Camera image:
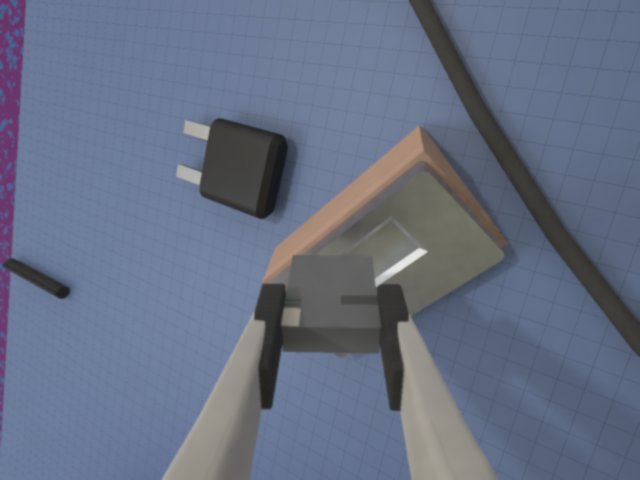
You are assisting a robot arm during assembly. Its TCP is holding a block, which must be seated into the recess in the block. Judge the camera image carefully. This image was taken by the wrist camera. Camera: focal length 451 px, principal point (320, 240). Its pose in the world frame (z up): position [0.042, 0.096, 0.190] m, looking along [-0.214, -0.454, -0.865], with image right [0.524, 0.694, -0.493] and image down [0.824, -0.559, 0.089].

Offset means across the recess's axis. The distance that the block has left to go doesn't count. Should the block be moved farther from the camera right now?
Yes
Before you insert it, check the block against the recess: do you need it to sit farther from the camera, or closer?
Farther
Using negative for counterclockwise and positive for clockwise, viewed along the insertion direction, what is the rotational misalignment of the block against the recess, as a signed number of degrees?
+45°
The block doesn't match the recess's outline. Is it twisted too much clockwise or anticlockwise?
clockwise
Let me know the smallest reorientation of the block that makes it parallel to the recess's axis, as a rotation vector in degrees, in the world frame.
[4, -2, -3]
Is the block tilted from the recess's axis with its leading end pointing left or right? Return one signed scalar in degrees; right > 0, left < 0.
-5
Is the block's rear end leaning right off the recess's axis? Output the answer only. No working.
Yes
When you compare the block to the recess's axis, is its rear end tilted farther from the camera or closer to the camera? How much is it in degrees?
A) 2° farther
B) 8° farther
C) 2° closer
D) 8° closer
C
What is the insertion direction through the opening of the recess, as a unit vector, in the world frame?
[-0.55, 0.00, -0.84]
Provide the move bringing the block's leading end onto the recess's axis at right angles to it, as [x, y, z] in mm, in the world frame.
[11.6, 4.0, -7.6]
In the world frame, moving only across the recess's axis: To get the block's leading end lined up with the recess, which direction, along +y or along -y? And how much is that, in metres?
+y, 0.0040 m
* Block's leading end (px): (332, 266)
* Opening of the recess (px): (371, 261)
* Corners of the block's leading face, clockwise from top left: (292, 254), (372, 255), (370, 278), (293, 277)
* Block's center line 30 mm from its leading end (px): (330, 328)
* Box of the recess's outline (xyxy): [325, 223, 419, 296]
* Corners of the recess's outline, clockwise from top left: (325, 272), (390, 223), (419, 251), (353, 296)
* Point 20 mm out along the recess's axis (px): (369, 297)
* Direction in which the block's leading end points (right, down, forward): [0.03, -0.50, 0.87]
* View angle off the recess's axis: 35°
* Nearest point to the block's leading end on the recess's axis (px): (369, 286)
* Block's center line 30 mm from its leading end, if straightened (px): (320, 330)
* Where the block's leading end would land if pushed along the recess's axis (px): (336, 243)
